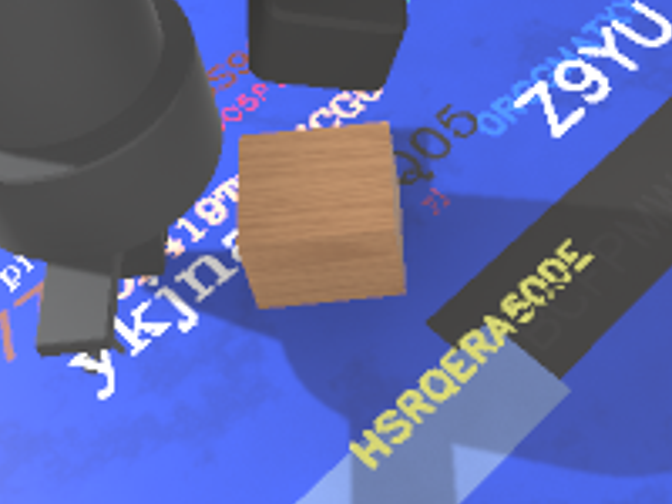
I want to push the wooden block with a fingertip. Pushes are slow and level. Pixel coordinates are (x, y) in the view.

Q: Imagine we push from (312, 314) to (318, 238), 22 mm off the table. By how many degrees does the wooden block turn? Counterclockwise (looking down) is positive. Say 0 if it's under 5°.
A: 0
